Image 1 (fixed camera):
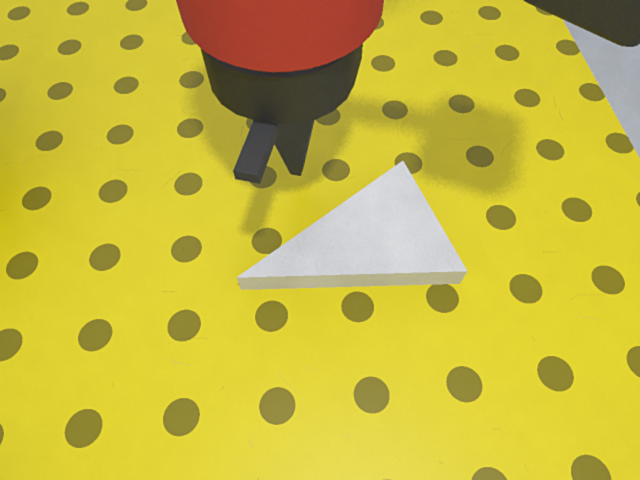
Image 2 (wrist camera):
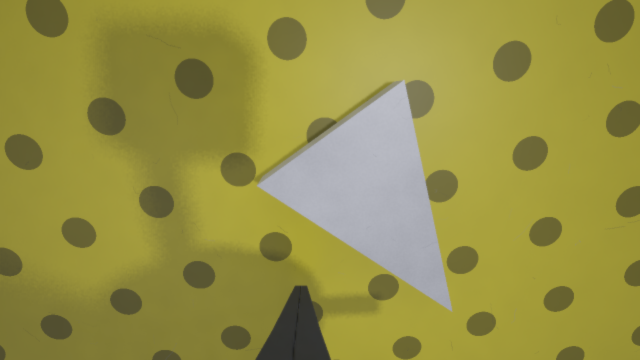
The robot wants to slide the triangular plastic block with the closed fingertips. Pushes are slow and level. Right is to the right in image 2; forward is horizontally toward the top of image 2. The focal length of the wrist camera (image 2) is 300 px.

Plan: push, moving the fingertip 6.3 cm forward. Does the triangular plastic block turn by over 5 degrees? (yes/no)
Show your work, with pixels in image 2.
The push goes from [301, 289] to [299, 162].
In image 2, it goes mostly up.
The center of mass is at [371, 196].
The push's line passes left of the center of mass.
Pushing up, left of the center of mass, turns it clockwise.
Answer: yes
